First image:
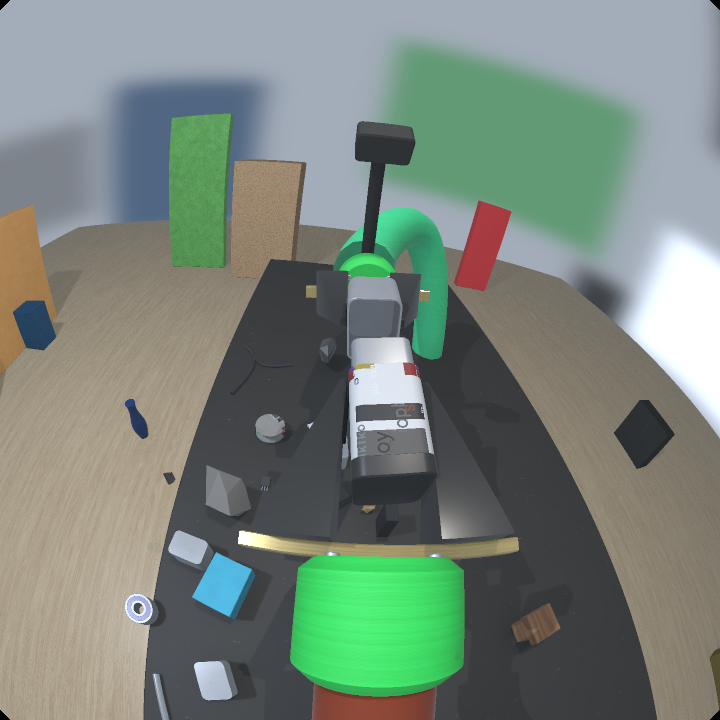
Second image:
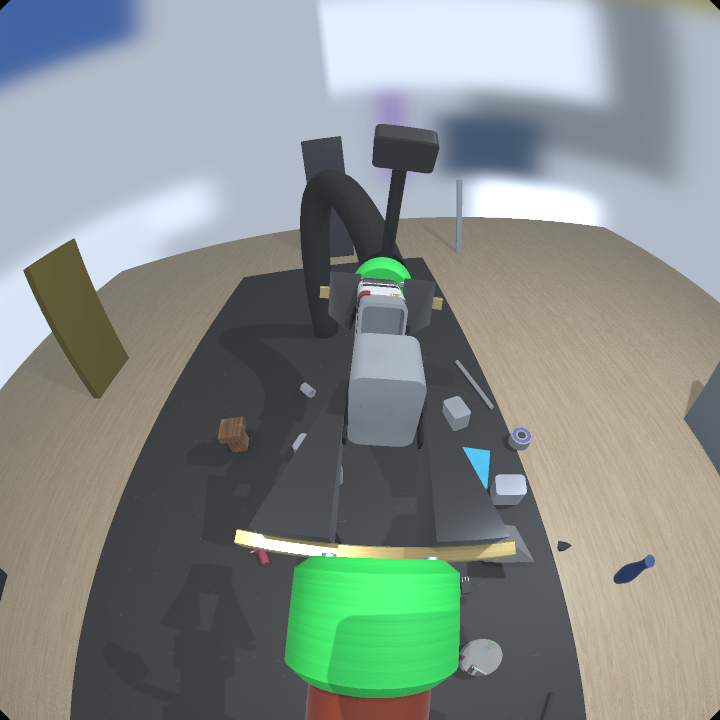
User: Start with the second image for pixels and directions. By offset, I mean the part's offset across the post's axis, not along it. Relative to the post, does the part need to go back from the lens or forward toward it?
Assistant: Forward toward the lens, 6.2 mm.
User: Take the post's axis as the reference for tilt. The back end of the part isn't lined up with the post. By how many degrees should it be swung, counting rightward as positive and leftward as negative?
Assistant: +5.3°
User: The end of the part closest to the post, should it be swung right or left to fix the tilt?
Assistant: It should be swung left.
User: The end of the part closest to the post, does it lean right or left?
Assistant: It leans right.
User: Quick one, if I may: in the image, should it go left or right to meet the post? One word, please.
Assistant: right
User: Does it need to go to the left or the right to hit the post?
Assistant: right
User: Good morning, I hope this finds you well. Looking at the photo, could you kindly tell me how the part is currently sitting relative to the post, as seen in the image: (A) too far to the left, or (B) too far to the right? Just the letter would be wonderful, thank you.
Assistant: A
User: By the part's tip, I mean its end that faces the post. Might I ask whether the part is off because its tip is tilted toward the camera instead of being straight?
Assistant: Yes
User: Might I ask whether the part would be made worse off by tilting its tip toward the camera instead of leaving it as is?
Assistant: Yes
